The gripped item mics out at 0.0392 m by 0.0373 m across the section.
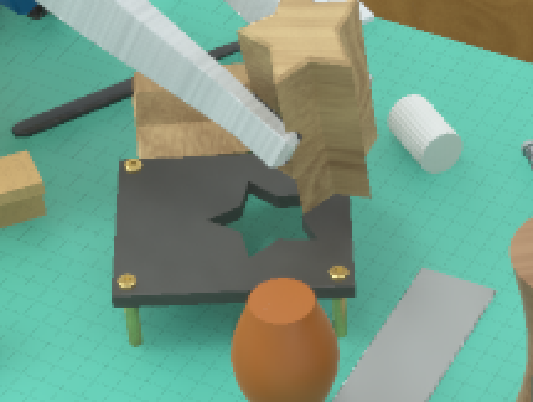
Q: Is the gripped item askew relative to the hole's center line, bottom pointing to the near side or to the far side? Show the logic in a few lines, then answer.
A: If it were straight, the gripped item would be seen about 51° from end-on
It's seen about 32° from end-on
Its top leans 51 - 32 = 19° to the near side, so its bottom points to the far side
So: far side

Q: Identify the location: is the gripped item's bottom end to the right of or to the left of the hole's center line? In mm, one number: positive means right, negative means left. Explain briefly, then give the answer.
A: Bottom at (327, 167), hole at (267, 217)
Gap along the axis ≈ 11.6 mm
Pushed straight in, it lands at (328, 194)
Its miss has a component of 61.9 px right
Scale that way ≈ 2.83 px/mm
Offset = 61.9 / 2.83 = 21.9 mm
So: 21.9

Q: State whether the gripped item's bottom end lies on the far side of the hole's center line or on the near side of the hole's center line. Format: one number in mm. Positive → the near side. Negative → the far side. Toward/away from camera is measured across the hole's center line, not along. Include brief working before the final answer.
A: Bottom at (327, 167), hole at (267, 217)
Gap along the axis ≈ 11.6 mm
Pushed straight in, it lands at (328, 194)
Its miss has a component of 20.6 px to the far side
Scale that way ≈ 1.85 px/mm
Offset = 20.6 / 1.85 = 11.1 mm
So: -11.1

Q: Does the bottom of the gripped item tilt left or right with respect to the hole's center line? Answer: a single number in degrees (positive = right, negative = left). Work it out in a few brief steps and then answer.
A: Bottom at (327, 167)
50 mm back along its center line: (311, 84)
If it were straight, that would be at (323, 46)
The difference has a component of 13.9 px left
At about 3.06 px/mm, that's 13.9 / 3.06 = 4.5 mm
Its top leans asin(4.5 / 50) = 5° that way, so its bottom points right
So: 5

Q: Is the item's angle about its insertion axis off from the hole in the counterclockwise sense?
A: No.

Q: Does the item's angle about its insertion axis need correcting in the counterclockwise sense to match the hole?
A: Yes.
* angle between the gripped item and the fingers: 74 degrees
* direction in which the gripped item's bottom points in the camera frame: [0.10, 0.33, 0.94]
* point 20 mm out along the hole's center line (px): (264, 172)
